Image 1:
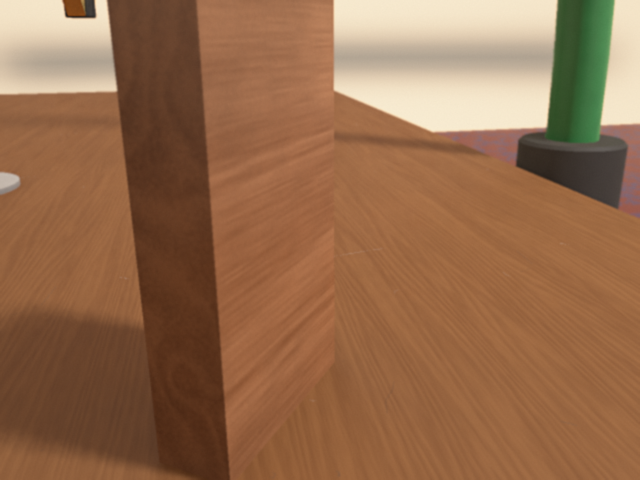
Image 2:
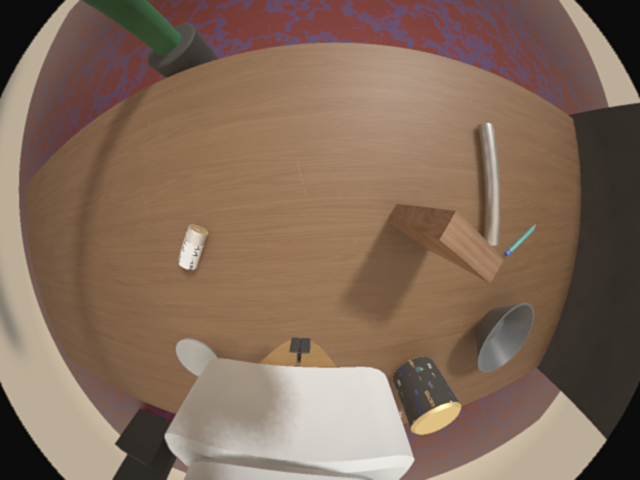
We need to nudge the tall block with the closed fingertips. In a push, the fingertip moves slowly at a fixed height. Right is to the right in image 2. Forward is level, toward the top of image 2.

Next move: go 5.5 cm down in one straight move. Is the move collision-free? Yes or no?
Yes
